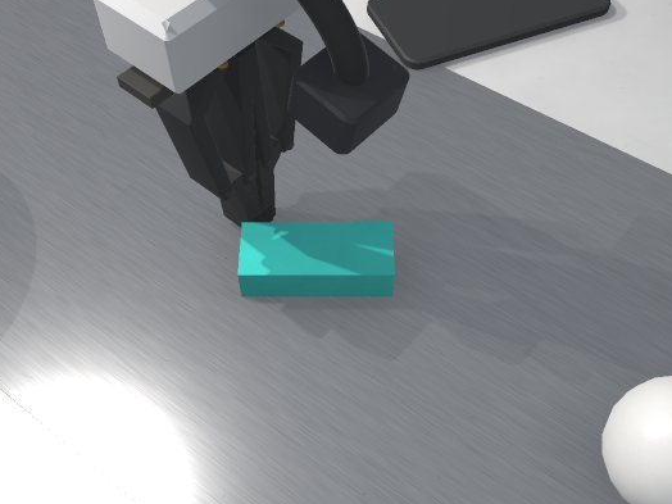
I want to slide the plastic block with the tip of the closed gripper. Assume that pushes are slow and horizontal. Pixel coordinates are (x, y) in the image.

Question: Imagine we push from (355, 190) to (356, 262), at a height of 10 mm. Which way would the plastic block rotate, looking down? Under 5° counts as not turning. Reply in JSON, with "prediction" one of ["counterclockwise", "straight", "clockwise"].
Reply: {"prediction": "clockwise"}
